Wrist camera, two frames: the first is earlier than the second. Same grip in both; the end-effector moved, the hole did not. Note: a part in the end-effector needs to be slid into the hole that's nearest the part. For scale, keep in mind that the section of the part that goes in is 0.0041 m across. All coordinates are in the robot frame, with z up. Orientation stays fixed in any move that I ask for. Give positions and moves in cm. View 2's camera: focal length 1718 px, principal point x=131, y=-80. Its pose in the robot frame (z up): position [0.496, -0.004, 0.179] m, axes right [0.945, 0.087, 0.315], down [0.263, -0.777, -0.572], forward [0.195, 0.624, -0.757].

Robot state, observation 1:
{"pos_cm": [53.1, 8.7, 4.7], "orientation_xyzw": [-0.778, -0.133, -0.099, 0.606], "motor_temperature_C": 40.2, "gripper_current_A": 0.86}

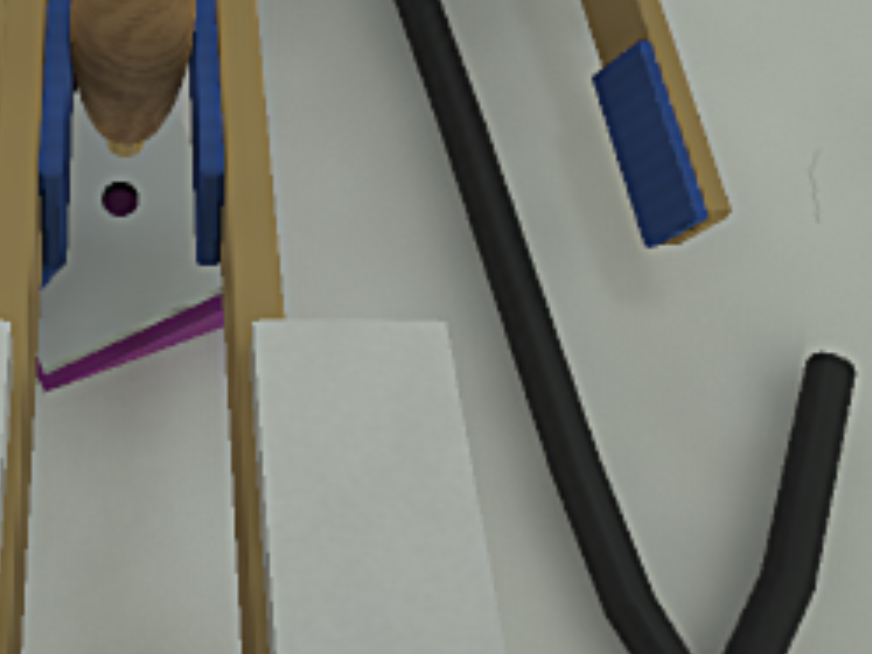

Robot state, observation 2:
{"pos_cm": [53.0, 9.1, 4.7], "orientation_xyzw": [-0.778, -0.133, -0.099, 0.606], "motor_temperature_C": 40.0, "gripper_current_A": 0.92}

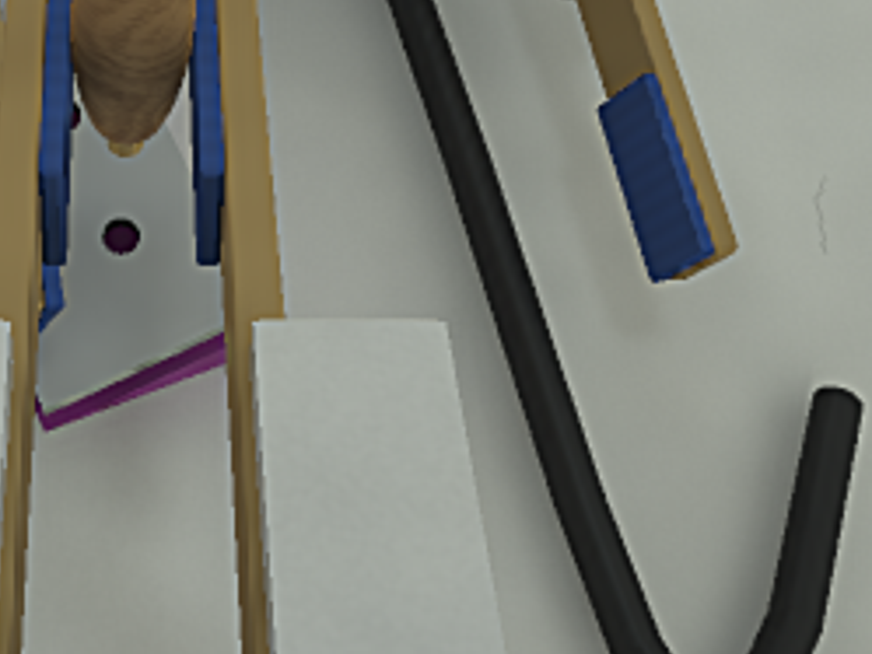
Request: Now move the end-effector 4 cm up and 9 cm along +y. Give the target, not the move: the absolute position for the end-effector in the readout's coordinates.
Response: [53.0, 18.1, 8.7]

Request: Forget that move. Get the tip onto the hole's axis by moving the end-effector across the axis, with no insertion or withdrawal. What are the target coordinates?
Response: [53.0, 8.9, 4.7]

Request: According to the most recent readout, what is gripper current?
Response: 0.92 A

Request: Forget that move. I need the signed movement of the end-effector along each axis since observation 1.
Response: [-0.1, 0.4, 0.0]
